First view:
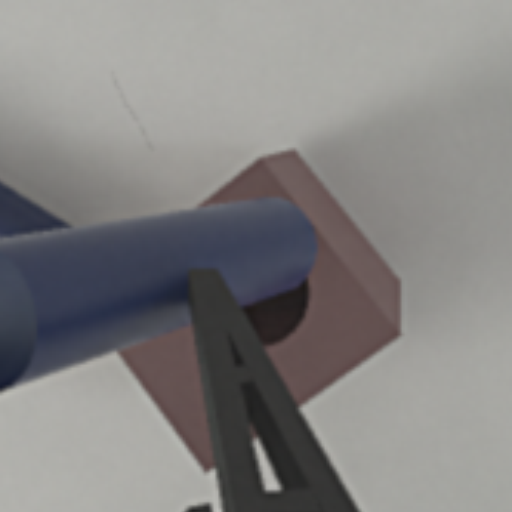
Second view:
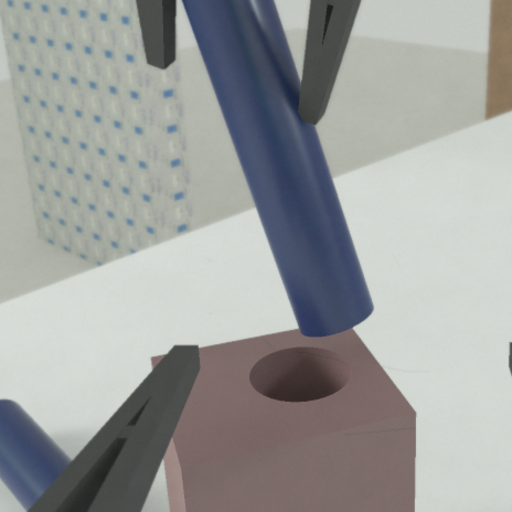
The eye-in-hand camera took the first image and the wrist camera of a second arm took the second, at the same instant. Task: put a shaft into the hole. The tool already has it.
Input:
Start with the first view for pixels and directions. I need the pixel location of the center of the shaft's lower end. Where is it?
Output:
x=271, y=244
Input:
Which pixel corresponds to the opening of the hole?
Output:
x=251, y=290
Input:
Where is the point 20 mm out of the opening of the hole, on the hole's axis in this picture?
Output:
x=234, y=310
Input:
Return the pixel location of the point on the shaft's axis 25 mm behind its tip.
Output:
x=203, y=261
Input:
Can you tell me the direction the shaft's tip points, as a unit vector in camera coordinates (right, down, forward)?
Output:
[0.55, -0.01, 0.83]
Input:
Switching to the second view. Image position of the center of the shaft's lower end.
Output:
x=336, y=317
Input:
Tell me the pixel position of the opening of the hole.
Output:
x=300, y=372
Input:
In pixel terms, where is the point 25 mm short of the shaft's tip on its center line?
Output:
x=299, y=207
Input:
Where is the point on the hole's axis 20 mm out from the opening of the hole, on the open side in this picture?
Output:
x=296, y=284
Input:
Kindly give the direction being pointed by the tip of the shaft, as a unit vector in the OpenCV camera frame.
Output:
[0.29, 0.91, 0.28]
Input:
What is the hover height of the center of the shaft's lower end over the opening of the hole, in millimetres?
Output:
8.5 mm
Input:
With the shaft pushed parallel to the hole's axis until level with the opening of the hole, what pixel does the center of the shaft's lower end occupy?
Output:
x=337, y=352
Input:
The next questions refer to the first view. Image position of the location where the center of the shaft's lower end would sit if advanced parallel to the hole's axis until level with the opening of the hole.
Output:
x=277, y=238
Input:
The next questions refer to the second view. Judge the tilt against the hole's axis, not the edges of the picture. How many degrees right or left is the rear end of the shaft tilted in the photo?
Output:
16° left.
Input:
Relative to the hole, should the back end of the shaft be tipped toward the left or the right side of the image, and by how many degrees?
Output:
Toward the right side, 16 degrees
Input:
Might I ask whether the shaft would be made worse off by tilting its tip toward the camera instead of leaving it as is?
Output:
Yes
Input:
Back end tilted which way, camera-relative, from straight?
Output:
Away from the camera.
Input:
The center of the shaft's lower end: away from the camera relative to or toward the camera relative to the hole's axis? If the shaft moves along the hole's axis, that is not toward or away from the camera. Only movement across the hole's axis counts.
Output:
away
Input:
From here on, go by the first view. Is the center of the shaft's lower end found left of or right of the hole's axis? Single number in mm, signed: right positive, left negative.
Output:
4.7
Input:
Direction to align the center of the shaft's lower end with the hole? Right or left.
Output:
left
